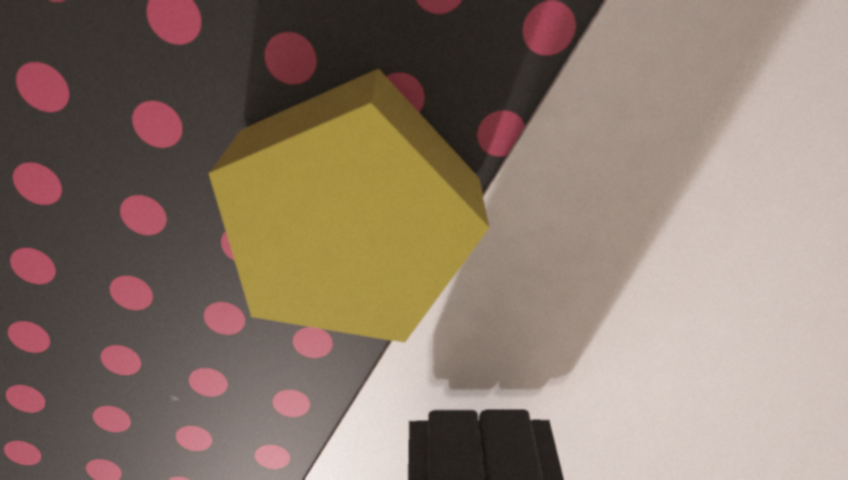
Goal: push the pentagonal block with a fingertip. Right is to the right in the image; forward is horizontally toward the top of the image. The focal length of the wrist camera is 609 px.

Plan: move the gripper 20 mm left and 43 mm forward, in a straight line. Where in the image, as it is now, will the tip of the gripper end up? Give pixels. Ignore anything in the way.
(355, 227)

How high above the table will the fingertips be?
6 mm

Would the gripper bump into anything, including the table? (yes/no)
yes

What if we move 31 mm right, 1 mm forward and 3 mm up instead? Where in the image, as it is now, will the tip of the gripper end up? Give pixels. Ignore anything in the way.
(653, 441)
